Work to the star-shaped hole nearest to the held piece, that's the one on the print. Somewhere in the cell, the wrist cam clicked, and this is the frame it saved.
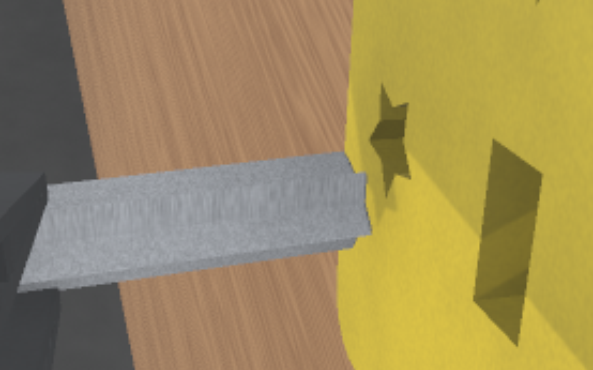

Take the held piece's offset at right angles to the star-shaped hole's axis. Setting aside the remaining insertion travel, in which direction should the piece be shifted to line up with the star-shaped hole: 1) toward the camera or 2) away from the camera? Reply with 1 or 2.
1
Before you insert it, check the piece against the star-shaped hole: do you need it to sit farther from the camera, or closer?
Closer
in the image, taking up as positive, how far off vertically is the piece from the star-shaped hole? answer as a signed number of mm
-8 mm
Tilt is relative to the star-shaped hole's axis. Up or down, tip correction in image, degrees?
Down 2.9°
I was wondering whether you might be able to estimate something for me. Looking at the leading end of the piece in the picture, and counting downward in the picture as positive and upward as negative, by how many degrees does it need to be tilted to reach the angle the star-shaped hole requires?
+2.9°
